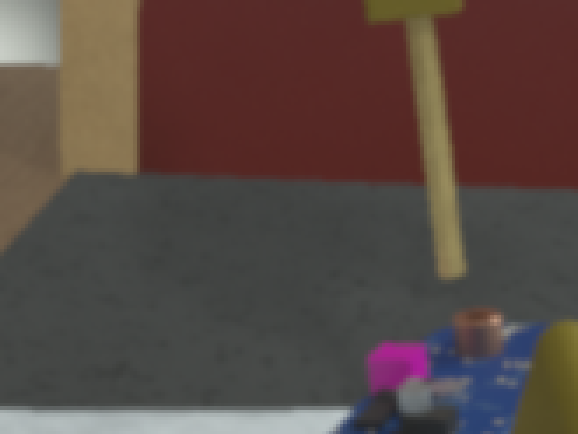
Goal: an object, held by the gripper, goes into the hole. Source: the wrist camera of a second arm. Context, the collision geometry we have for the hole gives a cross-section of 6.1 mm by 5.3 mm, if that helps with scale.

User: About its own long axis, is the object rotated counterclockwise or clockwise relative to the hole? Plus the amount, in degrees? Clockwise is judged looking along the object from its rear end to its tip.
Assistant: Hard to tell from this view: somewhere between 11° clockwise and 47° counterclockwise. A closer look or another angle would help.
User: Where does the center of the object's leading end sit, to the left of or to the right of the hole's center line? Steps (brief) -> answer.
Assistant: Tip at x=452, y=274, hole at x=477, y=315
Gap along the axis ≈ 10.5 mm
Pushed straight in, it lands at x=456, y=323
Its miss has a component of 20.9 px left
Scale that way ≈ 4.79 px/mm
Offset = 20.9 / 4.79 = 4.4 mm
=> Left
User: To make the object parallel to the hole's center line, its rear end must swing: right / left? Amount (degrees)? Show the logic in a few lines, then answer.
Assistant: Tip at x=452, y=274
50 mm back along its center line: x=421, y=33
If it were straight, that would be at x=425, y=31
The difference has a component of 3.8 px left
At about 5.07 px/mm, that's 3.8 / 5.07 = 0.7 mm
Its rear end leans asin(0.7 / 50) = 1° that way, so its tip points right
=> Right, 1°
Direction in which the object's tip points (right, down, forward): [0.16, 0.98, 0.15]
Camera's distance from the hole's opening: 24.1 cm
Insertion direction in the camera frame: [0.14, 0.98, 0.11]
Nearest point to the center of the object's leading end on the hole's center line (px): x=472, y=267
